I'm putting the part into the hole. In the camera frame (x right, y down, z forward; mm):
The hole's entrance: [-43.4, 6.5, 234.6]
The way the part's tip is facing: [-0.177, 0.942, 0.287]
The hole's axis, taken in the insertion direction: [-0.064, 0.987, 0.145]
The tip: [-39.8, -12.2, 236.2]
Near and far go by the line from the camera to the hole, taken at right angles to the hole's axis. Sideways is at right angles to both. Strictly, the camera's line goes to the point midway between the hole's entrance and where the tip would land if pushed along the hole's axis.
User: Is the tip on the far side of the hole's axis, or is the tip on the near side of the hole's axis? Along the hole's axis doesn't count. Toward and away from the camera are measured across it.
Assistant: far side
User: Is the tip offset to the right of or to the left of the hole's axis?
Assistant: right
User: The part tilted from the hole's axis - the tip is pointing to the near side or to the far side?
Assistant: far side
